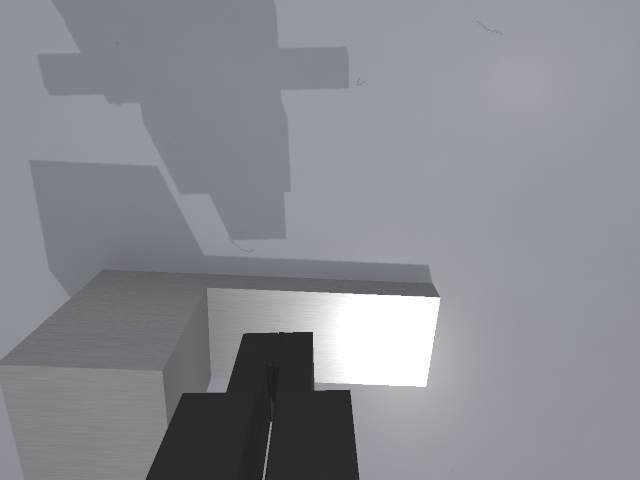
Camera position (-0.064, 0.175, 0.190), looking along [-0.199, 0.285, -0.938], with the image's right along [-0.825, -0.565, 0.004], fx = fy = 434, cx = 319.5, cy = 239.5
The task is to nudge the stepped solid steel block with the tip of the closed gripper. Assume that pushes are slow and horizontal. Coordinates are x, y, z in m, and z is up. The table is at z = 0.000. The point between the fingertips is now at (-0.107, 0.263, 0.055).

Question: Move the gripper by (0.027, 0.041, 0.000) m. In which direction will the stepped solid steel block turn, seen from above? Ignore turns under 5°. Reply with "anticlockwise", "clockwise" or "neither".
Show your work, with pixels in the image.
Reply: The push goes from (279, 358) to (162, 400).
In the image, it goes mostly left.
The center of mass is at (192, 352). Projected to the push's height, it's at (173, 393).
The push's line passes through the center of mass.
Pushing left, through the center of mass, slides it with almost no turn.
Answer: neither
